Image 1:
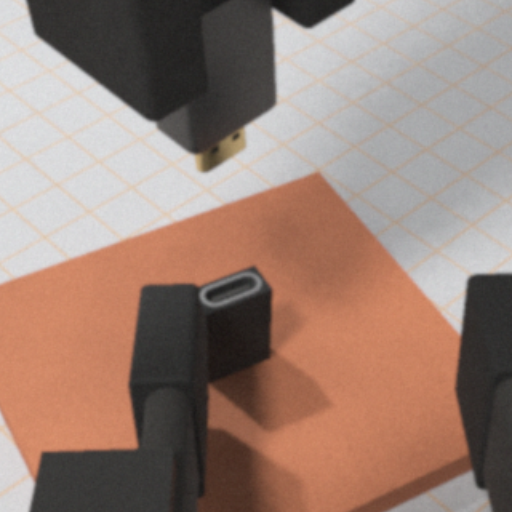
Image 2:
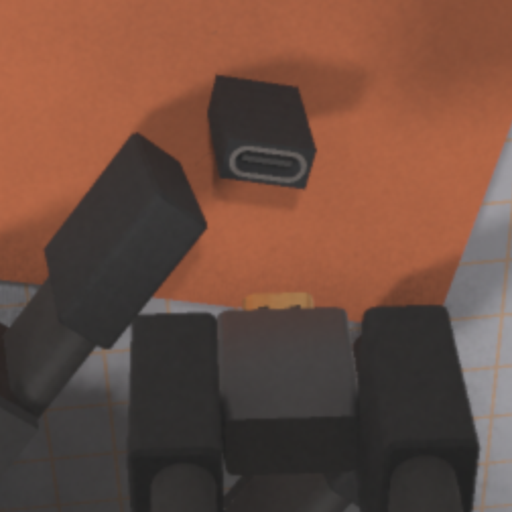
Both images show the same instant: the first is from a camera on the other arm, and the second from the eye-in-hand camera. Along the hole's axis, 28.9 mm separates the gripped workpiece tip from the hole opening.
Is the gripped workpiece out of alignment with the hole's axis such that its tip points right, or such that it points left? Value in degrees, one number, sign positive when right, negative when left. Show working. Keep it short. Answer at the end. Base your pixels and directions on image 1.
Tip at (221, 157)
20 mm back along its center line: (208, 33)
If it were straight, that would be at (219, 28)
The difference has a component of 10.2 px left
At about 8.26 px/mm, that's 10.2 / 8.26 = 1.2 mm
Its back end leans asin(1.2 / 20) = 3° that way, so its tip points right
Answer: 3

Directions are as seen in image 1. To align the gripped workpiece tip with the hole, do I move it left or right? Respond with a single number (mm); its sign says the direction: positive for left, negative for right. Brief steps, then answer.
Tip at (221, 157), hole at (231, 289)
Gap along the axis ≈ 28.9 mm
Pushed straight in, it lands at (223, 301)
Its miss has a component of 7.2 px left
Scale that way ≈ 6.32 px/mm
Offset = 7.2 / 6.32 = 1.1 mm
Answer: -1.1

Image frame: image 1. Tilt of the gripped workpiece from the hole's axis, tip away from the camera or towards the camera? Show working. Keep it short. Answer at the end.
If it were straight, the gripped workpiece would be seen about 50° from end-on
It's seen about 48° from end-on
Its back end leans 50 - 48 = 2° towards the camera, so its tip points away from the camera
Answer: Away

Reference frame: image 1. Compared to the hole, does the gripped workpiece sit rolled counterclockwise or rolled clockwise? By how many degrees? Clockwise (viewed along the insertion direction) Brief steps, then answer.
Across its tip, its midline runs from (198, 172) to (243, 142)
Matched to the hole, that would run from (194, 168) to (247, 146)
So it's rolled about 14° counterclockwise
Answer: Counterclockwise, 14 degrees

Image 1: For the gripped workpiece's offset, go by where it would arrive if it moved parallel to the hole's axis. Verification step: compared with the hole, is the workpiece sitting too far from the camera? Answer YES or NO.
NO

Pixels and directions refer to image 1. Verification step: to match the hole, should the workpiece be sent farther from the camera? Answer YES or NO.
YES
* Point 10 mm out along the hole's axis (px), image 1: (230, 244)
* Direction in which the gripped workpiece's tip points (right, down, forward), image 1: [0.04, 0.59, 0.81]
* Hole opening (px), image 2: (267, 164)
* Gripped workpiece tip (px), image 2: (277, 300)
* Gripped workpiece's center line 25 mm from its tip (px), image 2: (290, 438)
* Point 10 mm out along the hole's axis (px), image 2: (277, 204)
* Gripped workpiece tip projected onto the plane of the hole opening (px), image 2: (249, 173)

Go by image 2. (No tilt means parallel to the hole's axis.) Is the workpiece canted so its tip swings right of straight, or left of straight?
Right

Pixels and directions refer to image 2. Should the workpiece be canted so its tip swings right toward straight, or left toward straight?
Left

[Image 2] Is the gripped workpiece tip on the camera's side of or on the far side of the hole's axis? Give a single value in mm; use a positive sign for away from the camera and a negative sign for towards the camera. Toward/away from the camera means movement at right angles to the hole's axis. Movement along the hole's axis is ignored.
0.6

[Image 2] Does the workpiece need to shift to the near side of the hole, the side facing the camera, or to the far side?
near
